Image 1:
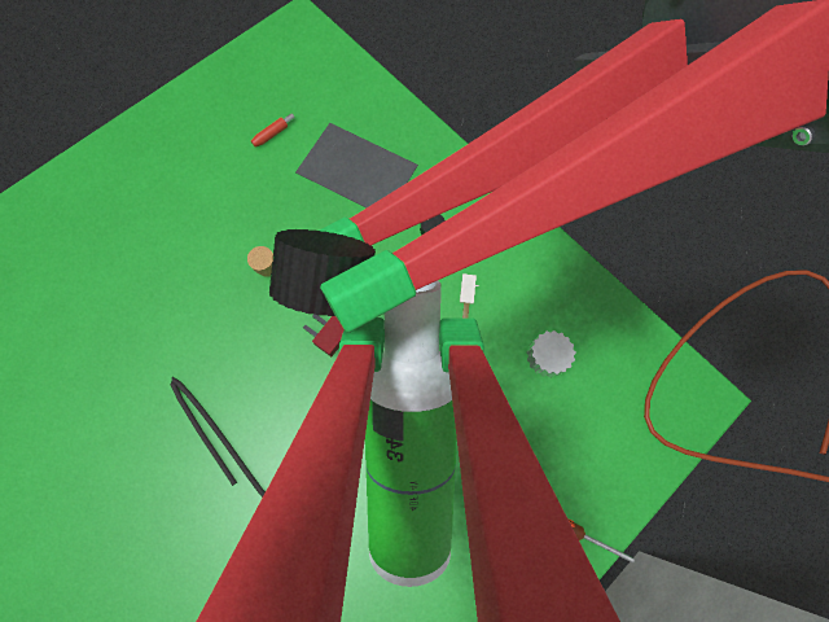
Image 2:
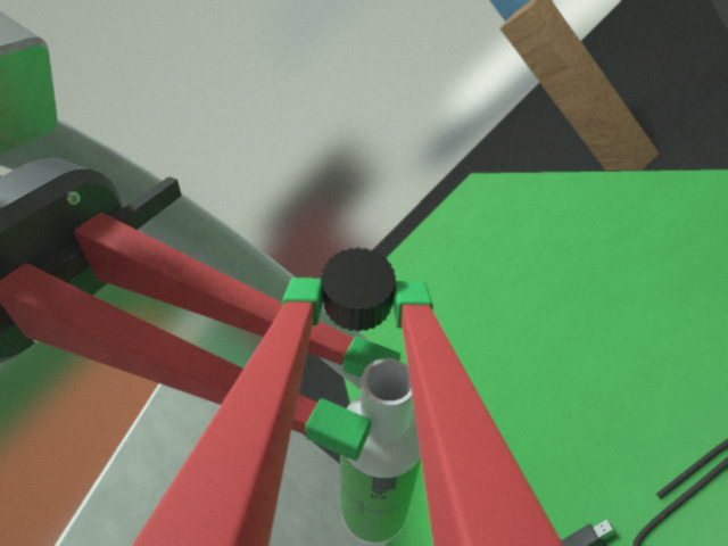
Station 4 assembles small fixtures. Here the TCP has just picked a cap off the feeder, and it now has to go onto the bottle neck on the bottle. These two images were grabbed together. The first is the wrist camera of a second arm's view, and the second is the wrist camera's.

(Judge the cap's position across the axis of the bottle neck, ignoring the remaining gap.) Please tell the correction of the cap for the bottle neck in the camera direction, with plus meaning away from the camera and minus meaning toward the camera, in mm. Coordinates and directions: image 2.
-26 mm

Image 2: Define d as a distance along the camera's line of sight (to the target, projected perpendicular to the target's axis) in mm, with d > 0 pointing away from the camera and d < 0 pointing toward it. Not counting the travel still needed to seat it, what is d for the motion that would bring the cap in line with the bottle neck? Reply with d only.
-26

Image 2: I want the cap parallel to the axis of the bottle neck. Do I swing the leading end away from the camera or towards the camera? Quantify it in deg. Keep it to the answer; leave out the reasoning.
towards, 11°

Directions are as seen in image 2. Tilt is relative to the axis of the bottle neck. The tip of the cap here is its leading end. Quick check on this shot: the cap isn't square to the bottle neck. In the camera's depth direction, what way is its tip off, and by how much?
Away from the camera, 11°
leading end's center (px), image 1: (318, 297)
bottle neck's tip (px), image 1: (412, 283)
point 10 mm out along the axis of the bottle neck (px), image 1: (412, 246)
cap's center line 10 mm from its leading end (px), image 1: (324, 255)
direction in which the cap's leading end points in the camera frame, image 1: [-0.19, 0.92, 0.33]
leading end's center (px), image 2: (358, 300)
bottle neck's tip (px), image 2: (388, 380)
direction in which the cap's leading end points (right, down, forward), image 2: [-0.02, 0.58, 0.82]
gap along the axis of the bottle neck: 3 mm
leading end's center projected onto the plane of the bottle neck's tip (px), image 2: (357, 307)
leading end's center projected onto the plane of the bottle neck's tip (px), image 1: (319, 310)

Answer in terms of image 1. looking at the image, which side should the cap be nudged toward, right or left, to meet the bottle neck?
right
